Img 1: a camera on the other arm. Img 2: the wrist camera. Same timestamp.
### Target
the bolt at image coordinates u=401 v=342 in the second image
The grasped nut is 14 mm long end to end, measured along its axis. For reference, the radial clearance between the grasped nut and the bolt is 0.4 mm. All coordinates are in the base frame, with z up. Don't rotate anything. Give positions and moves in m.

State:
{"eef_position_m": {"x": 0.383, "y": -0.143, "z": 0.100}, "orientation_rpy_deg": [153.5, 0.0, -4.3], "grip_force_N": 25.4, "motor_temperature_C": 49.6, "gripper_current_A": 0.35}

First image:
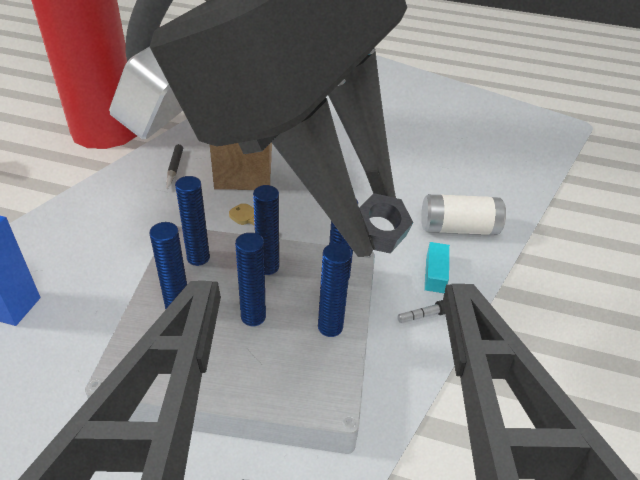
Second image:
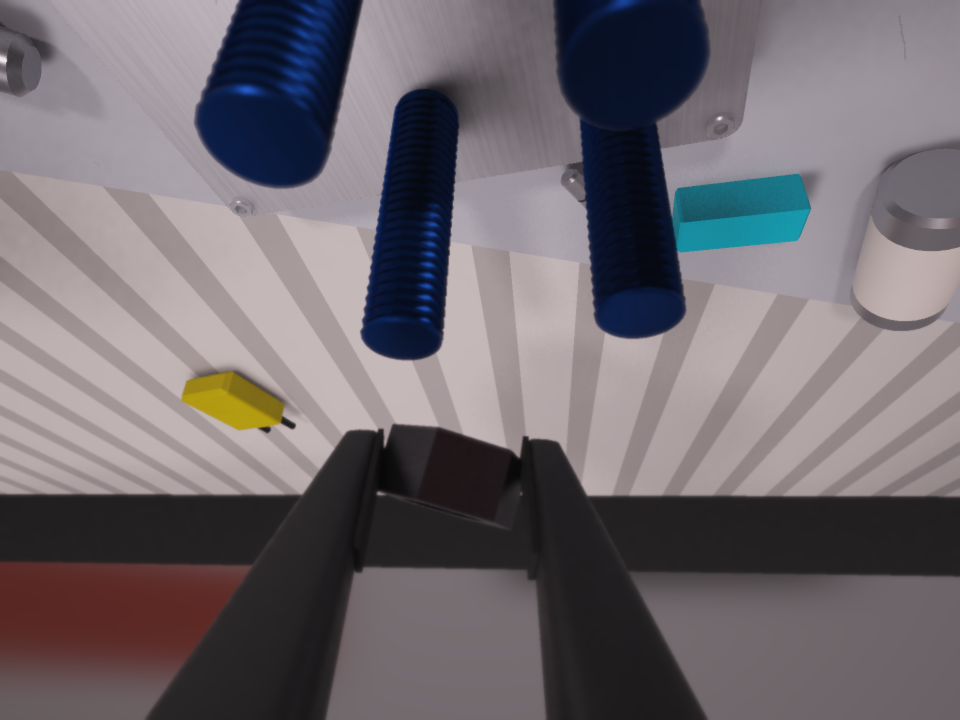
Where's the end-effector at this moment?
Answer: {"x": 0.383, "y": -0.143, "z": 0.100}

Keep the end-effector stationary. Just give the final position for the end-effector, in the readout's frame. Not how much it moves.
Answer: {"x": 0.383, "y": -0.143, "z": 0.100}

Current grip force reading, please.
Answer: 25.4 N
